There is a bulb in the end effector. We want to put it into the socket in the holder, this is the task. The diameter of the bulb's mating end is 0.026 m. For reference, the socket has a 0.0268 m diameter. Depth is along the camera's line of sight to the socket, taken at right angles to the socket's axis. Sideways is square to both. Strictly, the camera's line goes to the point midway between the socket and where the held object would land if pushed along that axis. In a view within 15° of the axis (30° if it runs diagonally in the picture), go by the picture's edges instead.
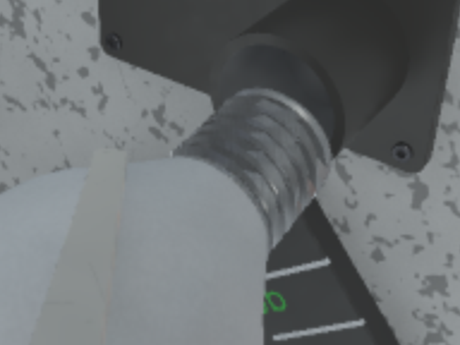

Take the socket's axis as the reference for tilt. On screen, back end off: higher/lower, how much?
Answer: Lower, 3.4°
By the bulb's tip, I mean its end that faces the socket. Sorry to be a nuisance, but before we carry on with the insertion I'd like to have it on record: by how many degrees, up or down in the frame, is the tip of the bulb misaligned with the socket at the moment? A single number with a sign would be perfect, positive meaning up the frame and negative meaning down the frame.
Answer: +3.4°
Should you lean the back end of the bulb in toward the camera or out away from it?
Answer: toward
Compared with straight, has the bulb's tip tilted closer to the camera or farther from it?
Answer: Closer to the camera.
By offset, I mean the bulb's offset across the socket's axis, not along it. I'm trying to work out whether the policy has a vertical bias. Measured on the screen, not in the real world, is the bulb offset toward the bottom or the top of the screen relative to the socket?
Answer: Bottom
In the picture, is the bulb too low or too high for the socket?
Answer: It's too low in the picture.
